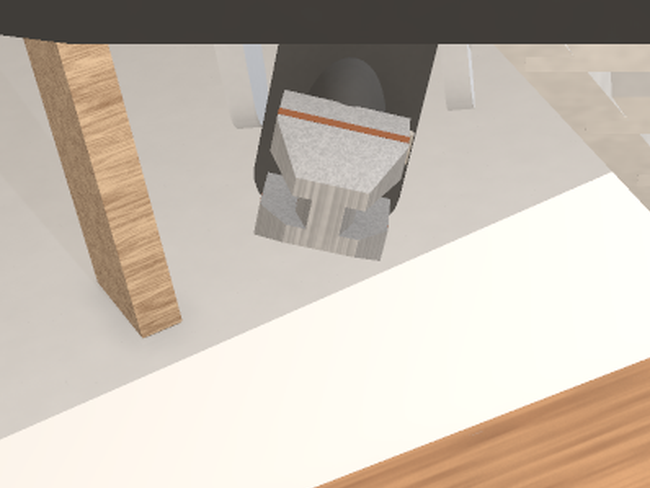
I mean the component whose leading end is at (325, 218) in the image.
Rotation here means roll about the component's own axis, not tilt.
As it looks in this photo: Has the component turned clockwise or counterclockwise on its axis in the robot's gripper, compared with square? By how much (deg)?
19.7° clockwise
